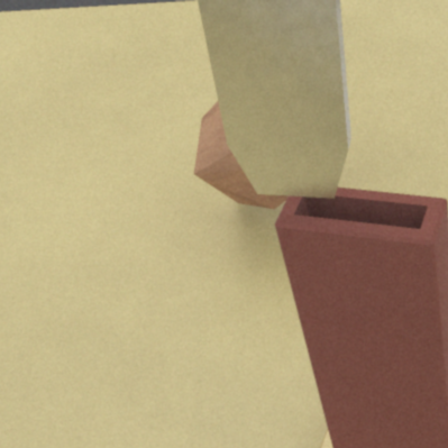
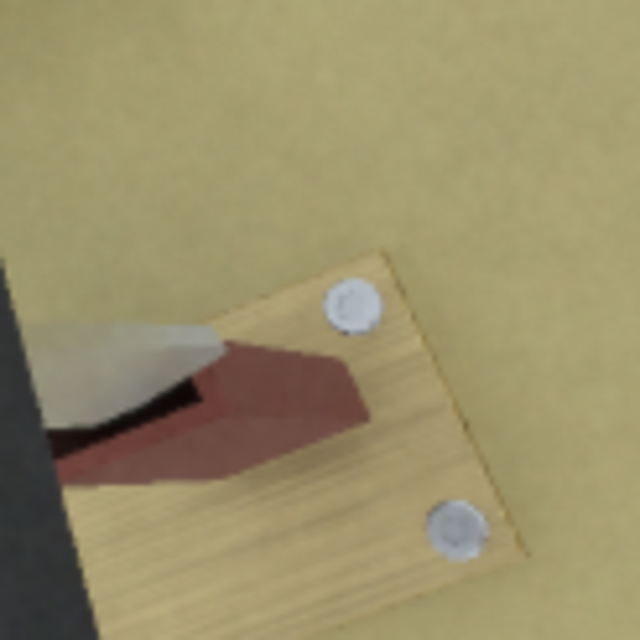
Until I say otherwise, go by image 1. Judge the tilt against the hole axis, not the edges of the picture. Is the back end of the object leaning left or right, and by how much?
Right, 4°
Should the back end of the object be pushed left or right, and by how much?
Left, 4°
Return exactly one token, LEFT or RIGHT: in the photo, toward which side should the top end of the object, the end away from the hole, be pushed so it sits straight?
LEFT
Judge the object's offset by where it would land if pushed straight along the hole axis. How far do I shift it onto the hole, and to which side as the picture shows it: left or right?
7 mm to the right
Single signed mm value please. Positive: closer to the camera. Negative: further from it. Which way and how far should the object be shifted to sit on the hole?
2
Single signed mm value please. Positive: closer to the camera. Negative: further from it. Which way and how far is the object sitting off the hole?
-2
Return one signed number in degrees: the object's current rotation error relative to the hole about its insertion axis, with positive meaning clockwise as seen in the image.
-8
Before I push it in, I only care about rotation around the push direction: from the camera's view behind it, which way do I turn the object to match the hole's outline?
Clockwise
